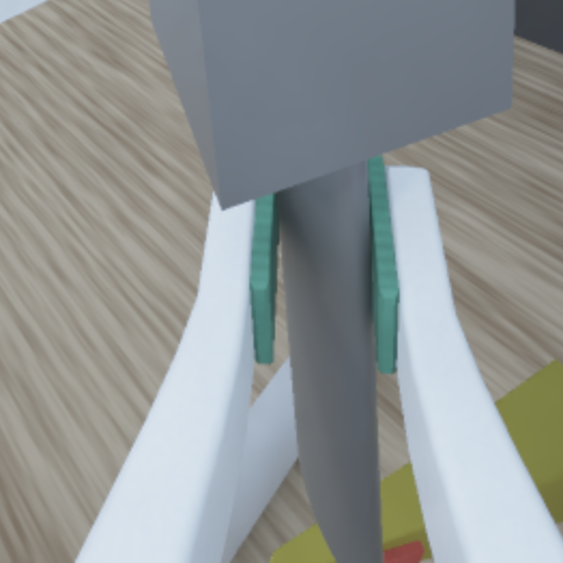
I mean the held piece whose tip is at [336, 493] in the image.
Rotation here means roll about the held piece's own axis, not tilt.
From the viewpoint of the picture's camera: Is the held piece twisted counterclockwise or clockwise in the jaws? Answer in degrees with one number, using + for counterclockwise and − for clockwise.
+25
